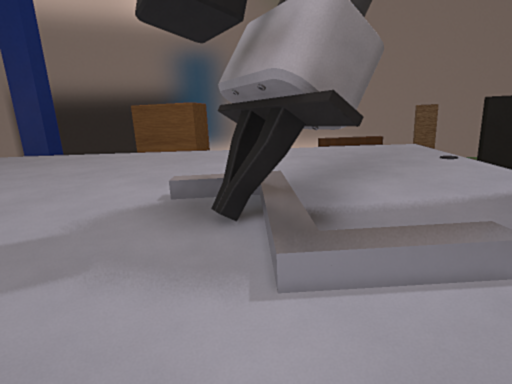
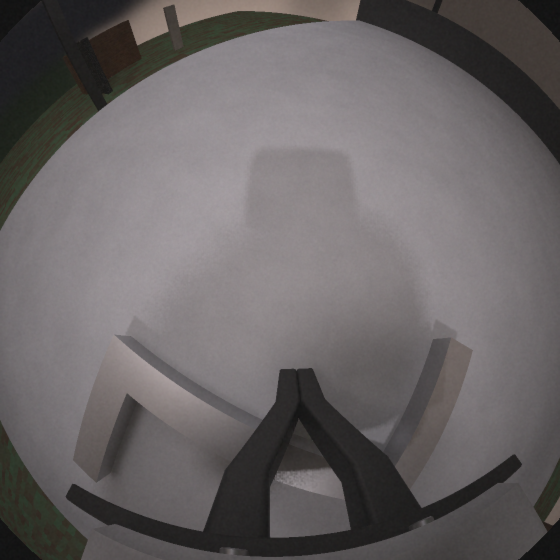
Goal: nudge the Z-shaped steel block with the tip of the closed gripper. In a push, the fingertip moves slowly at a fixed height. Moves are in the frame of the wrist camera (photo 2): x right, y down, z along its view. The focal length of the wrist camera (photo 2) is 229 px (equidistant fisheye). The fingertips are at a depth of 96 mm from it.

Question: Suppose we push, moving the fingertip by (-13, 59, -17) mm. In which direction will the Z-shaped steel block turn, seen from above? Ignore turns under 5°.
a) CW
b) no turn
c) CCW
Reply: a

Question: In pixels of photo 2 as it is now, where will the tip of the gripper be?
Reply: (267, 490)

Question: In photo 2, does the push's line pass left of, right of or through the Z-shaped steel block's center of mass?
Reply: Right of it
